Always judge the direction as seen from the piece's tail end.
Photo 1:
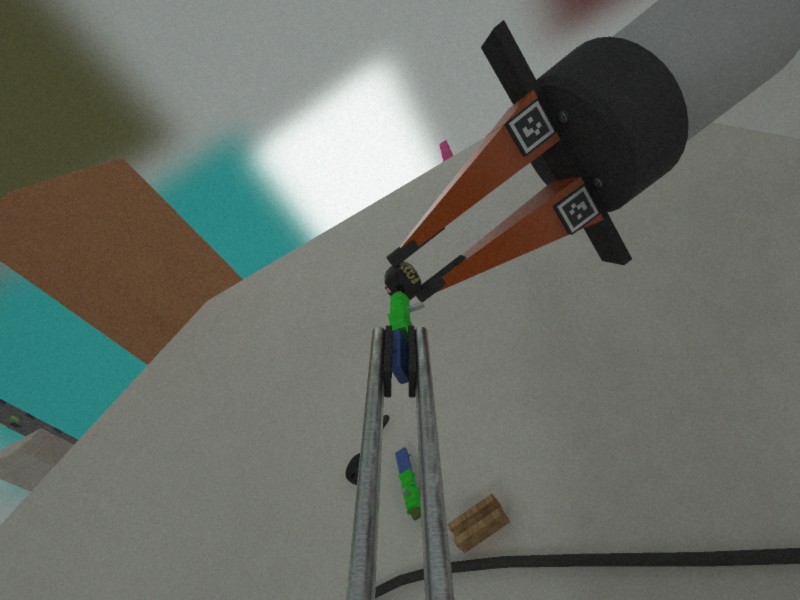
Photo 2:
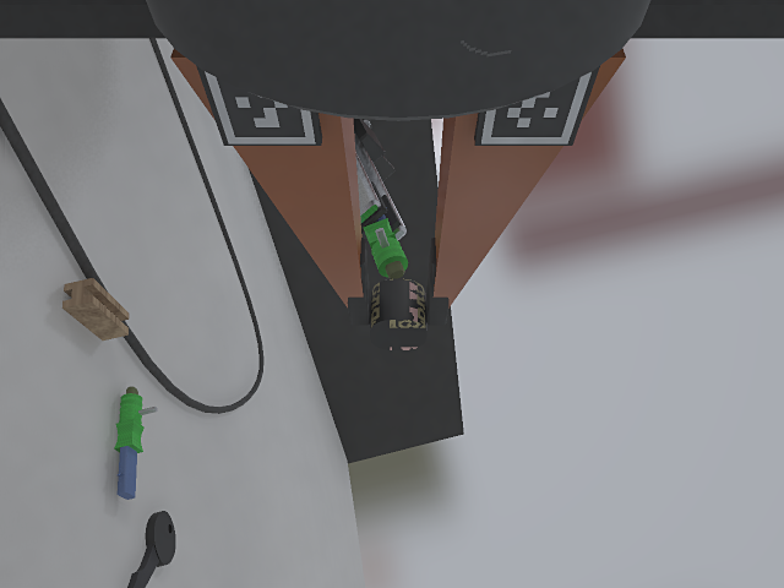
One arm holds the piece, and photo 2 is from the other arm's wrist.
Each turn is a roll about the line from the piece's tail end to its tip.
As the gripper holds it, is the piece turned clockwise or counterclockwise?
Counterclockwise
